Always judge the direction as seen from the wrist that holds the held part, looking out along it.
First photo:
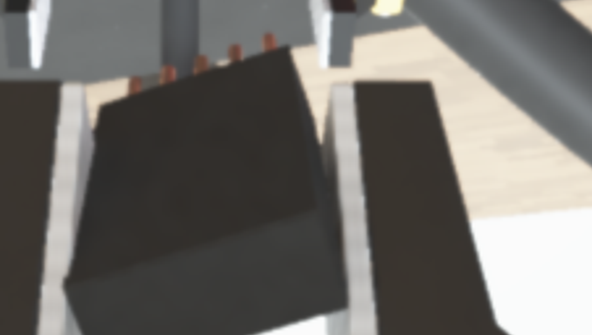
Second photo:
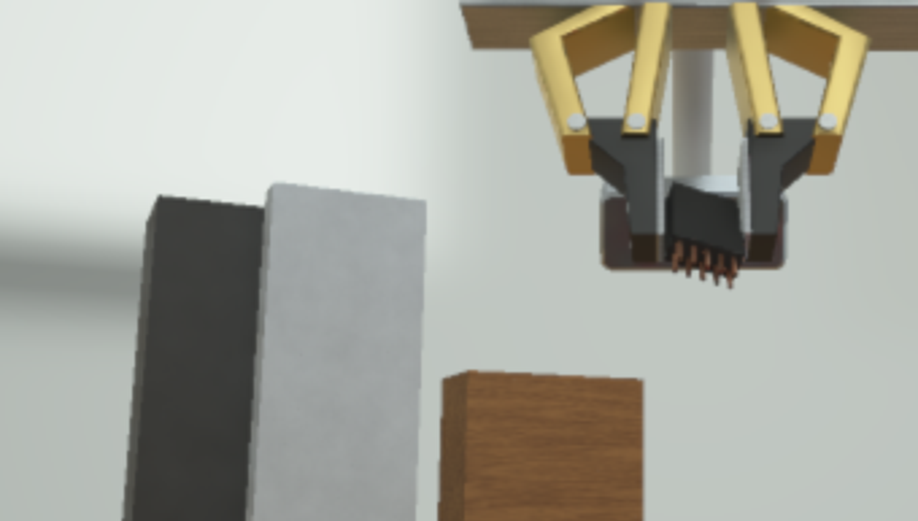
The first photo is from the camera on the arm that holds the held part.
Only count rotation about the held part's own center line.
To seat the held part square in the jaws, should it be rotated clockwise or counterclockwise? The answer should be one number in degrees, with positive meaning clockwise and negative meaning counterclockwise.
+19

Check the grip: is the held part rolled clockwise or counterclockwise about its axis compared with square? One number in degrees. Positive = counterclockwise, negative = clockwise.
+19
